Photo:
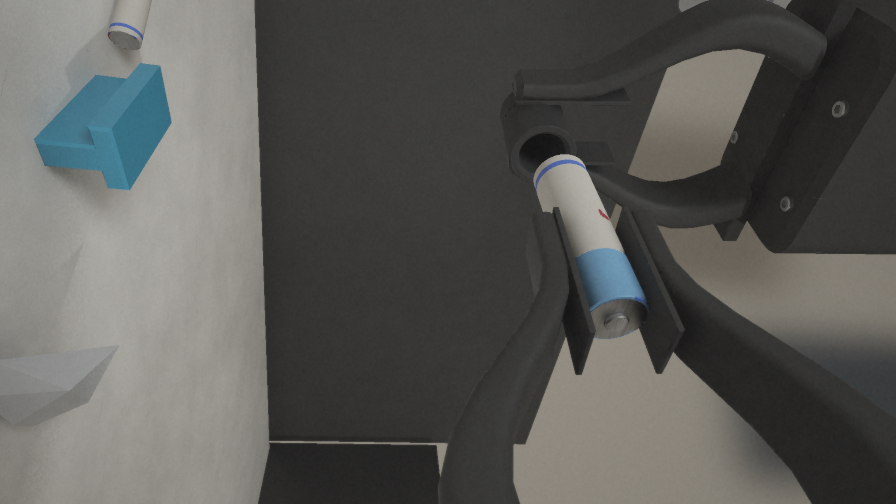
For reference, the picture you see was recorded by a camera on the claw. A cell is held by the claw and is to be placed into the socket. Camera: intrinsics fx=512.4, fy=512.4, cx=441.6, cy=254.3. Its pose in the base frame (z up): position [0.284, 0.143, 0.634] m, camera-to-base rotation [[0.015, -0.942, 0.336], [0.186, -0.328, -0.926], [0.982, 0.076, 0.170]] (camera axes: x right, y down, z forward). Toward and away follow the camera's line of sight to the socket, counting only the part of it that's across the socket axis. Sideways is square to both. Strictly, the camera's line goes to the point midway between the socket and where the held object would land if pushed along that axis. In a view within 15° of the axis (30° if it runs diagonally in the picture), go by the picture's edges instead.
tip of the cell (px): (559, 175)
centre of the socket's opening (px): (542, 156)
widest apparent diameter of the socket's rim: 48 px
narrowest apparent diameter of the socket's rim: 39 px
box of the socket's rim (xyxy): [519, 135, 566, 175]
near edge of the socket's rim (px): (536, 137)
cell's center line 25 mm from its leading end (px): (583, 237)
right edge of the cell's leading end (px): (584, 166)
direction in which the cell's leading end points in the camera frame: [-0.07, -0.70, 0.71]
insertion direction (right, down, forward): [-0.02, -0.68, 0.73]
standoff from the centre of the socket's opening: 21.4 mm
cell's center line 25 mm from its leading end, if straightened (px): (578, 235)
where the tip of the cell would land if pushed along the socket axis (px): (546, 135)

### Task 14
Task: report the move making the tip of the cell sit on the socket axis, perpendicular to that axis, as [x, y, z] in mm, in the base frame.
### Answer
[-3.4, -6.4, 1.2]

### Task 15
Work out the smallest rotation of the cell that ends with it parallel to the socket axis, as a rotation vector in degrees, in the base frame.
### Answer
[-1, -3, -1]

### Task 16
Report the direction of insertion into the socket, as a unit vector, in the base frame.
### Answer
[0.89, -0.46, 0.05]

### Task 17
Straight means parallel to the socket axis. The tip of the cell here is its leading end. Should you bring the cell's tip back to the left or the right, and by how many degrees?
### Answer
The right, 2°

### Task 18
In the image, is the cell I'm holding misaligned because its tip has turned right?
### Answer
No

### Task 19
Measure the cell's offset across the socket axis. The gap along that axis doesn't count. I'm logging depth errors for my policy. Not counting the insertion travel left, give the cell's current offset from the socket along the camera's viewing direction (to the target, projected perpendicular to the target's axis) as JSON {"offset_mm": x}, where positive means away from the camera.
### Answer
{"offset_mm": -6.7}

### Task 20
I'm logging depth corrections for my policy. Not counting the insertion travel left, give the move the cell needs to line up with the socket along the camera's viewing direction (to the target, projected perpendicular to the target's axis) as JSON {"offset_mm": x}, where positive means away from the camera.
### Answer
{"offset_mm": 6.7}

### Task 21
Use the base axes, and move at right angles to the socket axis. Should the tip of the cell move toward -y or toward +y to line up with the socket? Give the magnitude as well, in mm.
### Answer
6.4 mm -y

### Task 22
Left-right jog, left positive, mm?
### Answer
2.8 mm

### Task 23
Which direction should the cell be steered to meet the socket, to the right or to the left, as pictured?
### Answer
It should be steered to the left.

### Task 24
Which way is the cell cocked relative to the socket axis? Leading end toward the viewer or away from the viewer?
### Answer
toward

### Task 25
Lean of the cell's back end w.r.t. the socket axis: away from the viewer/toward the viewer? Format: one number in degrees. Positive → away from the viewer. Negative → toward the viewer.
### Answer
3
